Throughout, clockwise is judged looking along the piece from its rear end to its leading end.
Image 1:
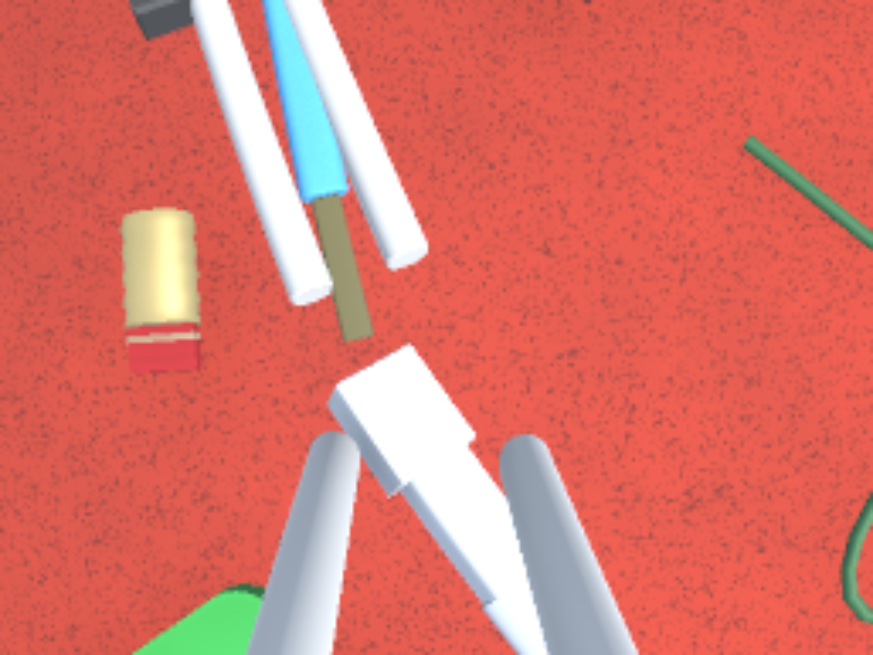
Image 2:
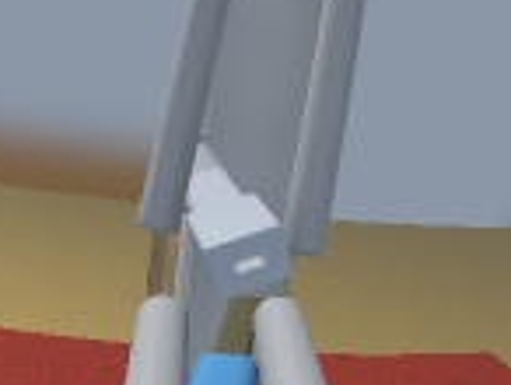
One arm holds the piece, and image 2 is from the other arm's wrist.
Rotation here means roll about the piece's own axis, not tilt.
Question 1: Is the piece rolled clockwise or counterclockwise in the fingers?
clockwise
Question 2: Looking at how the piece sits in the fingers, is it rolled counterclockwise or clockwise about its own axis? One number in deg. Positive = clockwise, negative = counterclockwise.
+16
